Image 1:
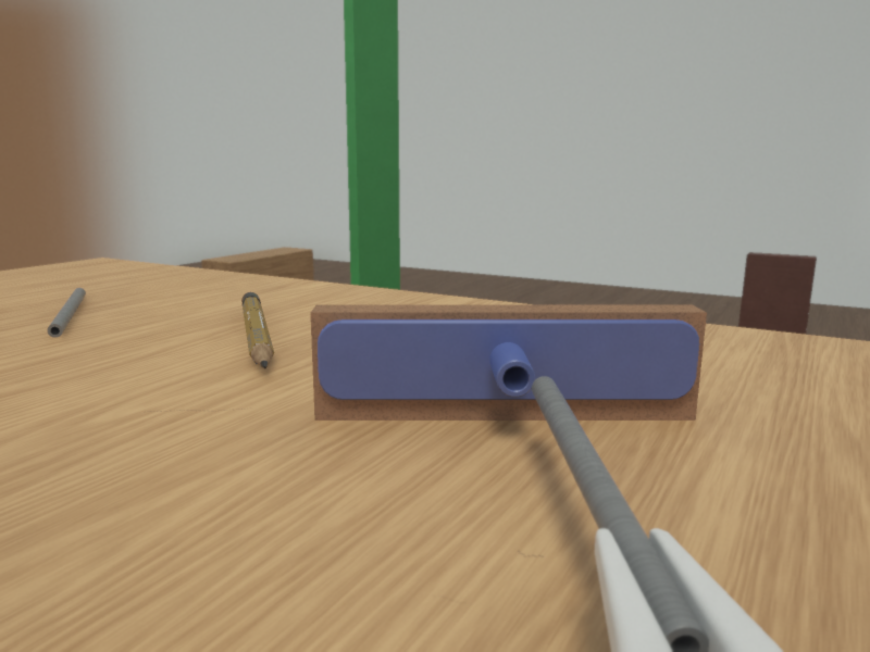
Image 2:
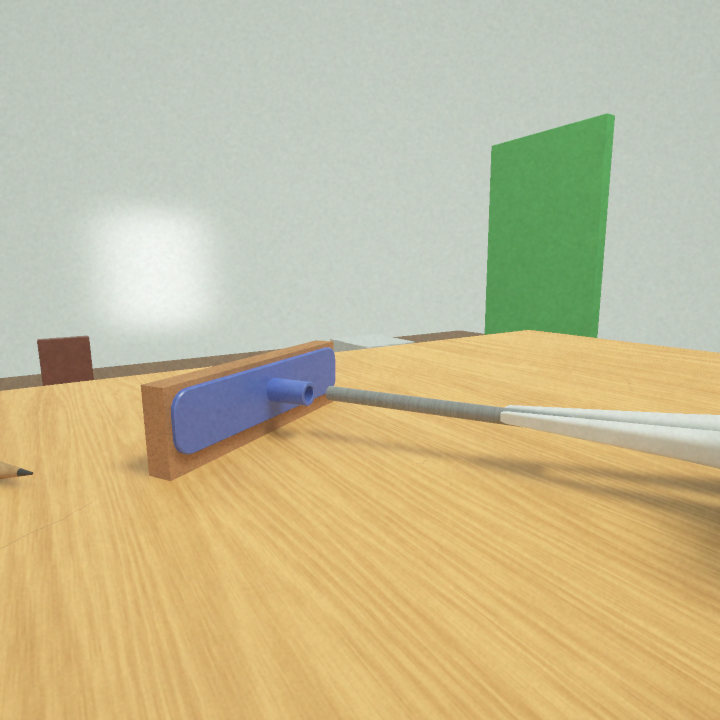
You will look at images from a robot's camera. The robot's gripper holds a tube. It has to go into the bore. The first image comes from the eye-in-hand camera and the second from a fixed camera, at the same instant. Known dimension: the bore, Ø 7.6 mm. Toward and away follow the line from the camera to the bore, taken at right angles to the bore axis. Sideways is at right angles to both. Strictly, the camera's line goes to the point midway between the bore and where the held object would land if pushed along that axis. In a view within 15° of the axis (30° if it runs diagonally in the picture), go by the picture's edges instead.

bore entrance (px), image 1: [515, 379]
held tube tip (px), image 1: [543, 387]
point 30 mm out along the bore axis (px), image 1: [531, 415]
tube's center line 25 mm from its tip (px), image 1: [561, 420]
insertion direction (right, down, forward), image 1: [0.00, -0.25, 0.97]
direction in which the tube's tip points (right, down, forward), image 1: [-0.01, -0.26, 0.97]
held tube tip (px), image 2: [329, 393]
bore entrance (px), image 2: [309, 394]
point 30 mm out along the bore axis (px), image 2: [366, 401]
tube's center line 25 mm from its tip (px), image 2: [376, 399]
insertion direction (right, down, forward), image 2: [-0.89, -0.07, 0.45]
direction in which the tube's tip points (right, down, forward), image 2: [-0.89, -0.08, 0.44]
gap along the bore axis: 7 mm
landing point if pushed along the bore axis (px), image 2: [317, 391]
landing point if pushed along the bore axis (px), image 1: [539, 380]

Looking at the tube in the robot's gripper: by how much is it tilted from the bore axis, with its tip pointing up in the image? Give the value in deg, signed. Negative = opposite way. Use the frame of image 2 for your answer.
1

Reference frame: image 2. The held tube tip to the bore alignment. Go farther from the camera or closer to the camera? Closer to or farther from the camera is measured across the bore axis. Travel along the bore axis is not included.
closer

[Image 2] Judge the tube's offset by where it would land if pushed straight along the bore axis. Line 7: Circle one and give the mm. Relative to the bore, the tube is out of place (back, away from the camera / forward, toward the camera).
Back, away from the camera, 7 mm

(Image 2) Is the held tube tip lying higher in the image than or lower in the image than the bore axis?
higher

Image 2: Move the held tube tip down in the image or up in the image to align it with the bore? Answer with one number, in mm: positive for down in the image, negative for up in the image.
2
